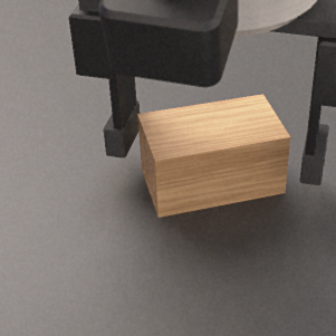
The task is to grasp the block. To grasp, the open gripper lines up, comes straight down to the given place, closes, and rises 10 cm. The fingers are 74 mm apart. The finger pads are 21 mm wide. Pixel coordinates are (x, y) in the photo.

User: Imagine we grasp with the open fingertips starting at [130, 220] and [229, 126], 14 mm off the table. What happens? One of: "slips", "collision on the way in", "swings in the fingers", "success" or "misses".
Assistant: collision on the way in
